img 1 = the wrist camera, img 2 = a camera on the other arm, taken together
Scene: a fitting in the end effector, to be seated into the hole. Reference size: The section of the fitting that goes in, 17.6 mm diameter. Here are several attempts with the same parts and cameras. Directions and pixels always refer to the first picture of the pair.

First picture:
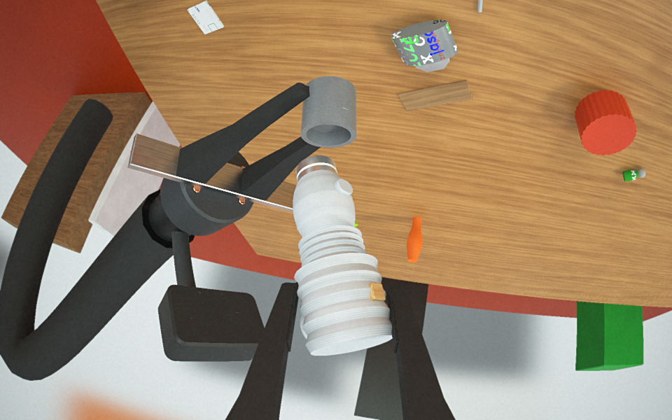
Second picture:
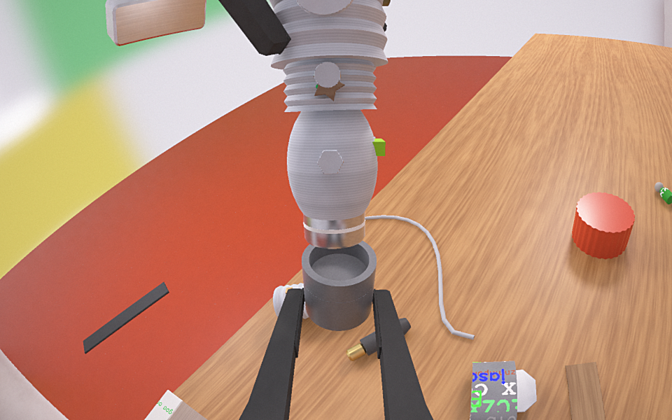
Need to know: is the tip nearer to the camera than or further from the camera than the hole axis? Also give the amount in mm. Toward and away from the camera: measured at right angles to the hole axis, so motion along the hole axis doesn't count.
further, 3.7 mm
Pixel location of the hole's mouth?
[328, 135]

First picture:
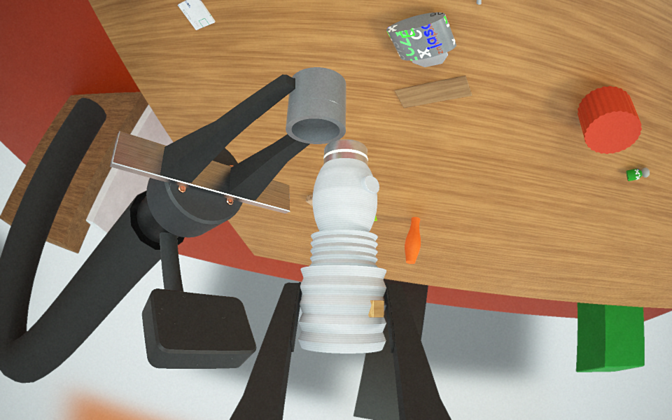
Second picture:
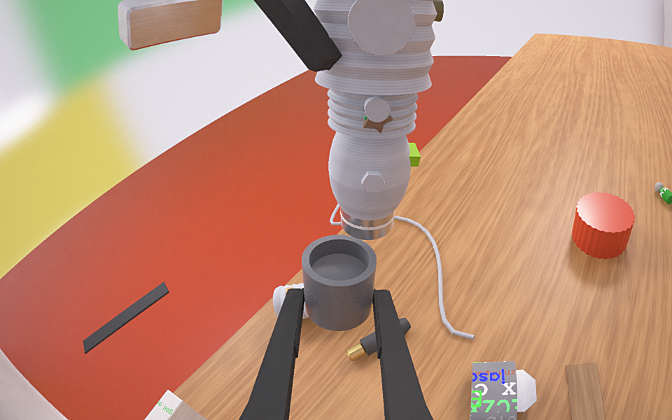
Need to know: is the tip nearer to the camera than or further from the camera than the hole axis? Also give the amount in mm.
further, 0.2 mm
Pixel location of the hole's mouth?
[315, 130]

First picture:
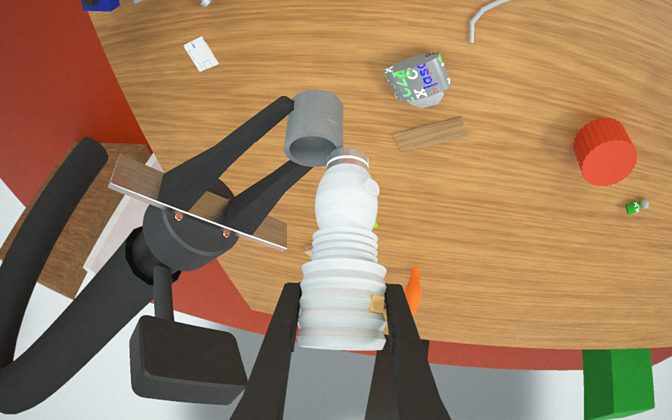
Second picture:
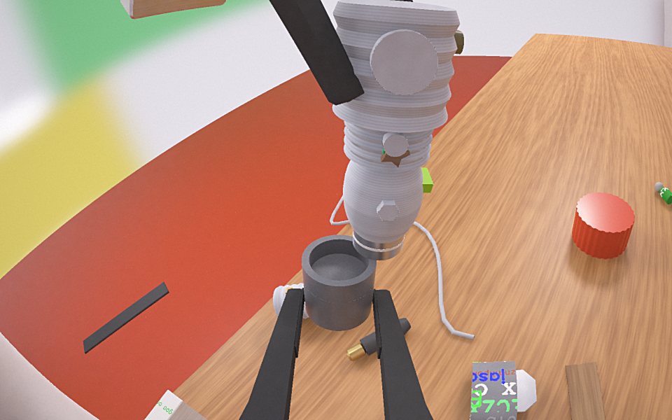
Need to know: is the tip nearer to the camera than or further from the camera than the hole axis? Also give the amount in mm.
further, 4.0 mm
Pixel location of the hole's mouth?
[313, 150]

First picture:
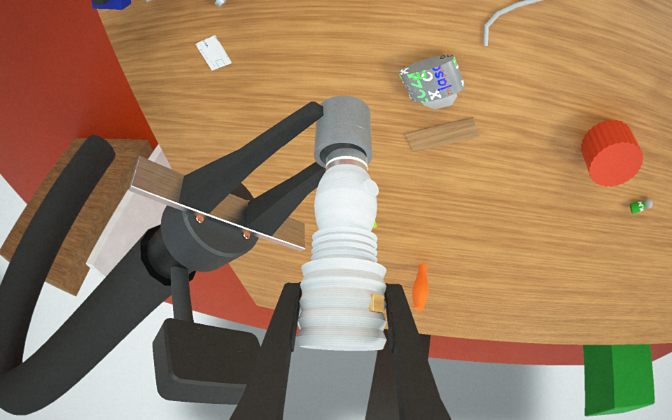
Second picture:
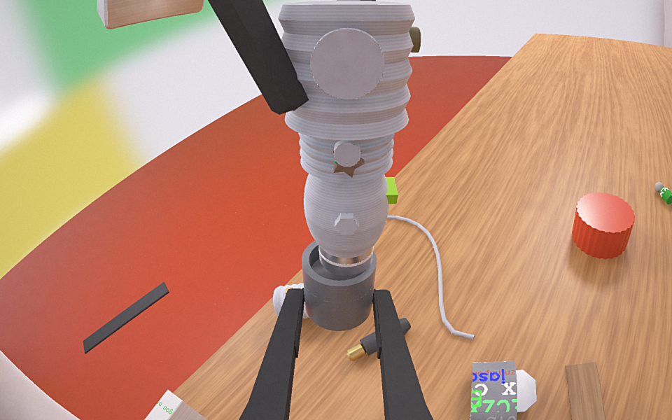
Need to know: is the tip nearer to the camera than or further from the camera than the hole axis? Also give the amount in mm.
further, 1.6 mm
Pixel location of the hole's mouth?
[343, 156]

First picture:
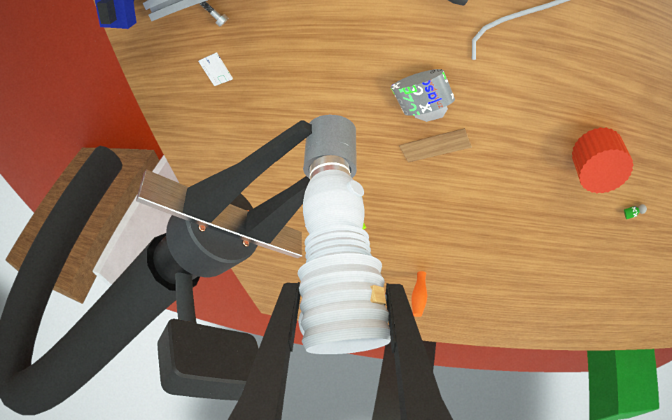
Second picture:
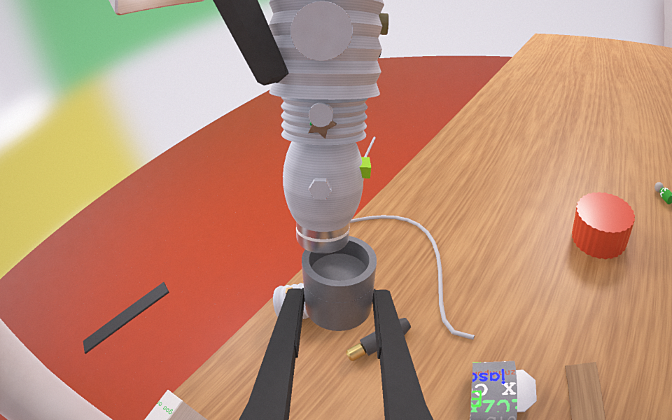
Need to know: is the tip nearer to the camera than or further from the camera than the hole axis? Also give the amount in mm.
nearer, 7.9 mm
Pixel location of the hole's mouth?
[329, 170]
